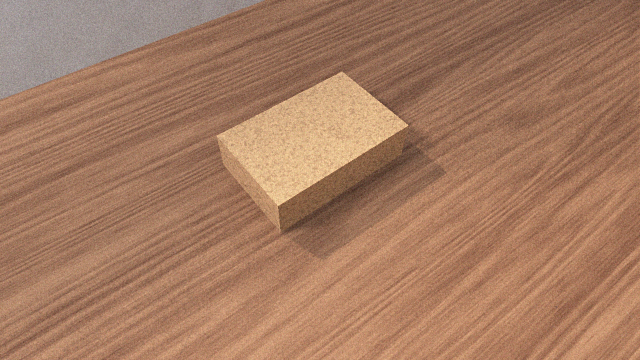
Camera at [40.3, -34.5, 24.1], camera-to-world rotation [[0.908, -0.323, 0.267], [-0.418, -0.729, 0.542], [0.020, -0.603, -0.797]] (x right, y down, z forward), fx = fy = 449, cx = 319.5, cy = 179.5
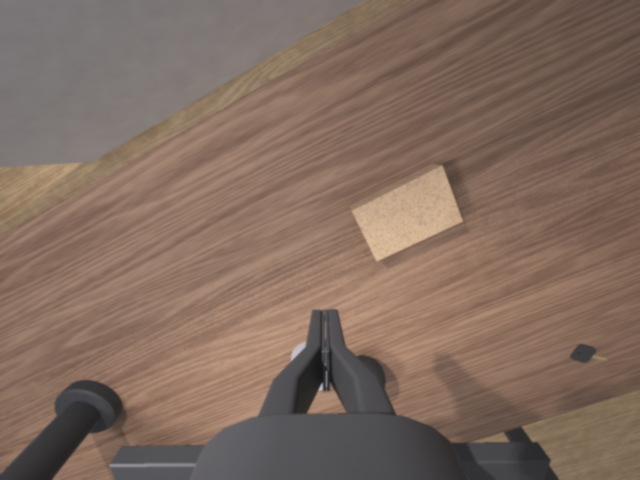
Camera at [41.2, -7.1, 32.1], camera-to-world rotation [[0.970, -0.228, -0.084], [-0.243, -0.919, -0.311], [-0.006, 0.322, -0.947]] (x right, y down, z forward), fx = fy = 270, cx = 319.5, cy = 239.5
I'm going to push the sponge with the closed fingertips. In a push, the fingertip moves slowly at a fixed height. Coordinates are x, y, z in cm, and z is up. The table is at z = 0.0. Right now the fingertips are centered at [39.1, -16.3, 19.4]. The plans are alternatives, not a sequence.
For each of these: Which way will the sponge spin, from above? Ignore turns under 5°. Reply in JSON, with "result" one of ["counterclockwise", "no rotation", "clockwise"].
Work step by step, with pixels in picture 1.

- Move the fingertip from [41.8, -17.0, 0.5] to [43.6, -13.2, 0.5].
Center of mass: [313, 145]
Path: [219, 195] to [228, 146]
Looking along the push, its line passes 5.9 cm left of the center of mass.
Pushing on the left turns it clockwise.
Answer: {"result": "clockwise"}

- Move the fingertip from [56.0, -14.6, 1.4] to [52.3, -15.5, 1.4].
Center of mass: [313, 145]
Path: [394, 100] to [356, 122]
Looking along the push, its line passes 0.1 cm left of the center of mass.
That leaves almost no lever to turn it.
Answer: {"result": "no rotation"}

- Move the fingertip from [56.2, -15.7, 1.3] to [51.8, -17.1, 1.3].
Center of mass: [313, 145]
Path: [404, 110] to [359, 140]
Looking along the push, its line passes 1.7 cm left of the center of mass.
Pushing on the left turns it clockwise.
Answer: {"result": "clockwise"}

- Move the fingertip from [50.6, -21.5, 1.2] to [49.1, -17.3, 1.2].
Center of mass: [313, 145]
Path: [375, 195] to [325, 156]
Looking along the push, its line passes 0.1 cm right of the center of mass.
That leaves almost no lever to turn it.
Answer: {"result": "no rotation"}

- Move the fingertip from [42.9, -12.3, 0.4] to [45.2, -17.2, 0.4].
Center of mass: [313, 145]
Path: [215, 140] to [270, 181]
Looking along the push, its line passes 3.5 cm right of the center of mass.
Pushing on the right turns it counterclockwise.
Answer: {"result": "counterclockwise"}

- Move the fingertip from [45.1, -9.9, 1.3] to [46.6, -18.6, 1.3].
Center of mass: [313, 145]
Path: [232, 101] to [297, 181]
Looking along the push, its line passes 2.5 cm right of the center of mass.
Pushing on the right turns it counterclockwise.
Answer: {"result": "counterclockwise"}

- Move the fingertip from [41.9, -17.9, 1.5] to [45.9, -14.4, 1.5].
Center of mass: [313, 145]
Path: [223, 196] to [264, 138]
Looking along the push, its line passes 3.3 cm left of the center of mass.
Pushing on the left turns it clockwise.
Answer: {"result": "clockwise"}

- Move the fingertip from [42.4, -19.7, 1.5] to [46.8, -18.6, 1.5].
Center of mass: [313, 145]
Path: [239, 216] to [300, 179]
Looking along the push, its line passes 1.8 cm right of the center of mass.
Pushing on the right turns it counterclockwise.
Answer: {"result": "counterclockwise"}
